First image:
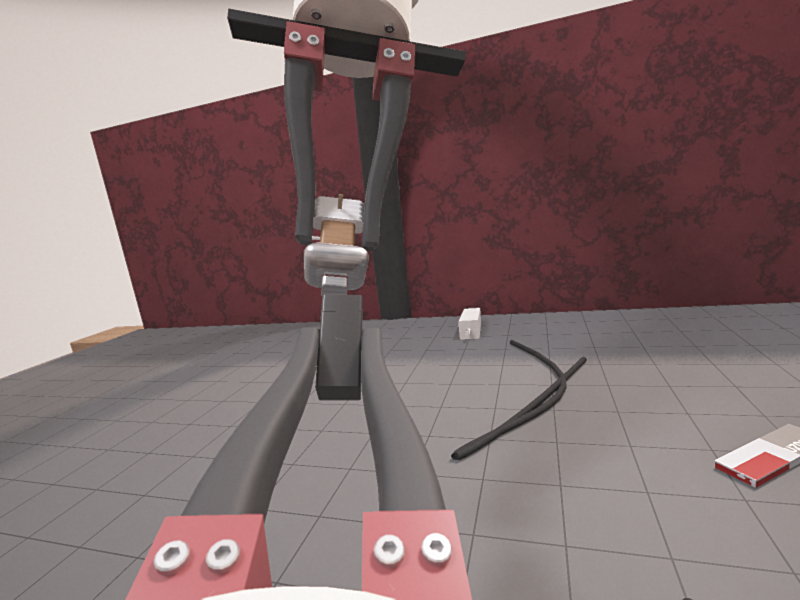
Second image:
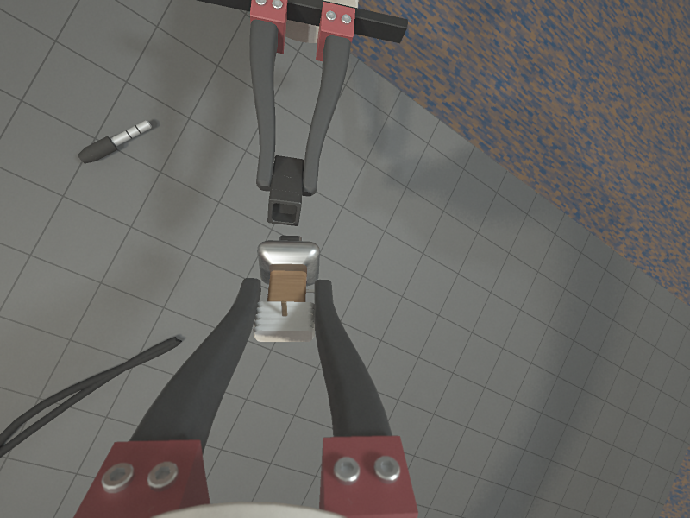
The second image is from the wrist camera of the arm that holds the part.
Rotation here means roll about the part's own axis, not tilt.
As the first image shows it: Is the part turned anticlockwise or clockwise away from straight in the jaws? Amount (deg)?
0°
